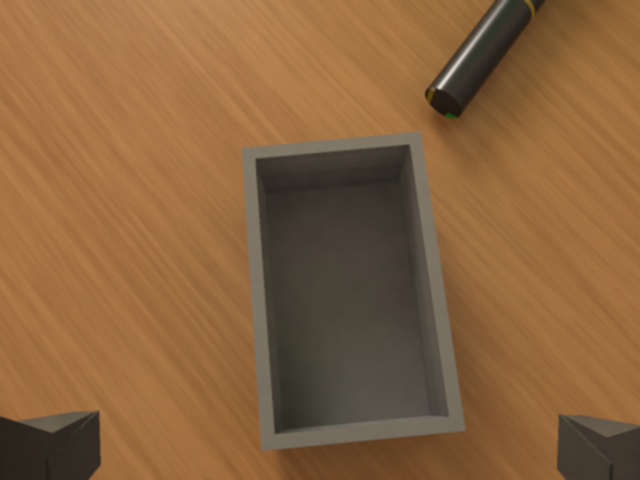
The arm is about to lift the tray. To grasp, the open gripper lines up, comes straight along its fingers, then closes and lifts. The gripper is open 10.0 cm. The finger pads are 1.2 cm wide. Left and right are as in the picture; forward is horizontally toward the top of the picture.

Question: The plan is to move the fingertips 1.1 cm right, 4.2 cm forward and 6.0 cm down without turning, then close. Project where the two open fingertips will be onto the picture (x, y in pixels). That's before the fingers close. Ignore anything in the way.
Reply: [209, 295] and [512, 297]

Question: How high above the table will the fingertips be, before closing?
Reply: 1.5 cm

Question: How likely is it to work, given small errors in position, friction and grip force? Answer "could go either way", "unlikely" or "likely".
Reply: likely

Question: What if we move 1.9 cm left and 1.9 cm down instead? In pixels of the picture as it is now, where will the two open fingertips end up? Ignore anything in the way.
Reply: [54, 434] and [454, 437]

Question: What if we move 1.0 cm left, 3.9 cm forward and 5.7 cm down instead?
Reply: [144, 304] and [452, 306]

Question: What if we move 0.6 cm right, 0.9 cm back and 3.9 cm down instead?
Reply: [167, 464] and [530, 467]

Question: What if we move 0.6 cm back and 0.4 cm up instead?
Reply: [91, 469] and [566, 474]

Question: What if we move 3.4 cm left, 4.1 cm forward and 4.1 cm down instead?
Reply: [49, 287] and [380, 289]

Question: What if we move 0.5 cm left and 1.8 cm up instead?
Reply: [38, 442] and [564, 446]
